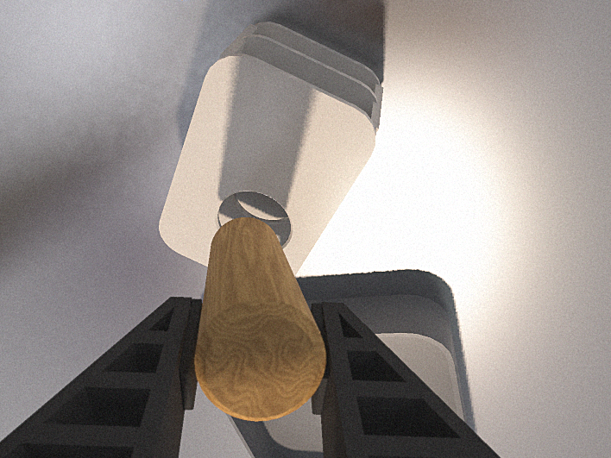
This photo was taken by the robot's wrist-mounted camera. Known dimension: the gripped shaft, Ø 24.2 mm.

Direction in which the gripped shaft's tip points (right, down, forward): [-0.07, -0.18, 0.98]

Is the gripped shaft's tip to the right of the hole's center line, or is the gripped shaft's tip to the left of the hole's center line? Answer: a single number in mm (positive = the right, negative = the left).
+0.9

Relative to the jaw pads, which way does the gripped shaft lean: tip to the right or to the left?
Left
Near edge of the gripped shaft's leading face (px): (254, 223)

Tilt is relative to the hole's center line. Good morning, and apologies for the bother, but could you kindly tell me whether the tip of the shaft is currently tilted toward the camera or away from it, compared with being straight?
Away
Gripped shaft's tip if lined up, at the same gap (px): (244, 244)

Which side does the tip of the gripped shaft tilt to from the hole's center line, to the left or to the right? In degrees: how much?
7° left

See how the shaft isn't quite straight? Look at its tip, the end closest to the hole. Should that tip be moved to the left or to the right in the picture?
Right
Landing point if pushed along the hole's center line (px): (253, 230)

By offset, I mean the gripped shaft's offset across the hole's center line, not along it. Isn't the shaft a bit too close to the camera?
No

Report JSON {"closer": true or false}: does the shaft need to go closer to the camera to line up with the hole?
{"closer": true}
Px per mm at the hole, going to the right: 2.7
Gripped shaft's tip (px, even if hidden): (245, 249)
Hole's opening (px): (253, 224)
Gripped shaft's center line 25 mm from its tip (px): (248, 271)
